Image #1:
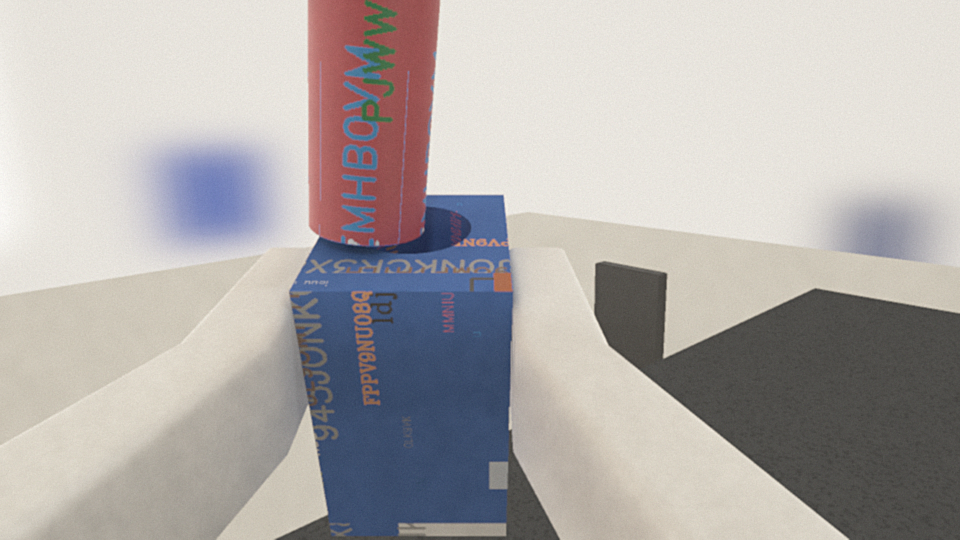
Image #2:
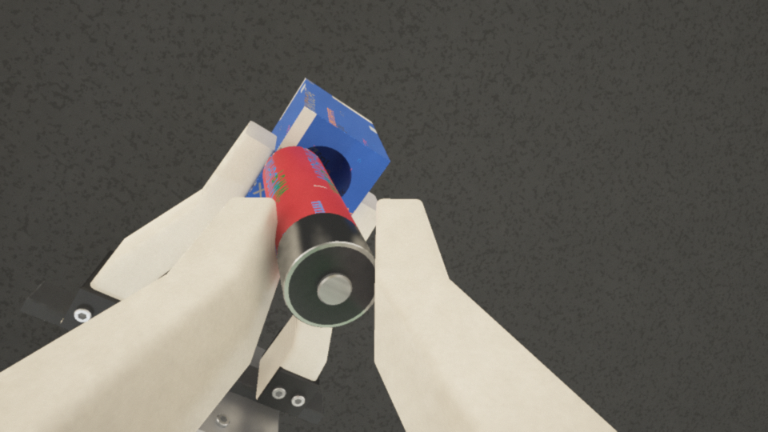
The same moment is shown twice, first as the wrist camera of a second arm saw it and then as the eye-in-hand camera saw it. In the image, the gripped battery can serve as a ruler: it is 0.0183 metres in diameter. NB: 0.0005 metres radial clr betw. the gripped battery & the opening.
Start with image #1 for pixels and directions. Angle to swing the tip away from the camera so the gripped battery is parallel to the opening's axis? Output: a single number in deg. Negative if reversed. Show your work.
If it were straight, the gripped battery would be seen about 66° from end-on
It's seen about 70° from end-on
Its tail end leans 70 - 66 = 4° further from the camera, so its tip points nearer to the camera
Answer: +4
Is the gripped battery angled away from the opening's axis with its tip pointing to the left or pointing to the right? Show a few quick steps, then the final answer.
Tip at (367, 227)
30 mm back along its center line: (374, 28)
If it were straight, that would be at (347, 28)
The difference has a component of 25.9 px to the right
At about 7.23 px/mm, that's 25.9 / 7.23 = 3.6 mm
Its tail end leans asin(3.6 / 30) = 7° that way, so its tip points to the left
Answer: Left
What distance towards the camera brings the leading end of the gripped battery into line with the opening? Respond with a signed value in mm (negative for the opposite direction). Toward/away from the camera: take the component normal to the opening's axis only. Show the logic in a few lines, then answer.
Image #1: tip at (367, 227), opening at (414, 228)
Image #2: tip at (293, 175), opening at (320, 176)
Let g be the gap along the axis, d the offset away from image #1's camera, and s the offset to the right in image #1
s ≈ -7.7 mm
In image #1 it looks 0.5 mm out along the axis: 0.91 g + 0.41 d + 0.02 s = 0.5
In image #2 it looks -0.6 mm out along the axis: 0.34 g - 0.84 d + 0.41 s = -0.6
Solving: g = 1.8 mm, d = -2.3 mm
Answer: -2.3
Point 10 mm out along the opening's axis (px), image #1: (410, 171)
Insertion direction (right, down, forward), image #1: [0.00, 0.88, 0.48]
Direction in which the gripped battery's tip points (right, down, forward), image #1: [-0.11, 0.92, 0.39]
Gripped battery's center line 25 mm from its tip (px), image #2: (304, 206)
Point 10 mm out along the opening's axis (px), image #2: (320, 188)
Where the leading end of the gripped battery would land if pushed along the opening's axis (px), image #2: (294, 173)
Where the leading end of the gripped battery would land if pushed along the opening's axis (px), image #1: (368, 237)
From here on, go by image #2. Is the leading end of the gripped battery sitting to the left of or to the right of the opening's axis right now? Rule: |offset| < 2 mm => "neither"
Left
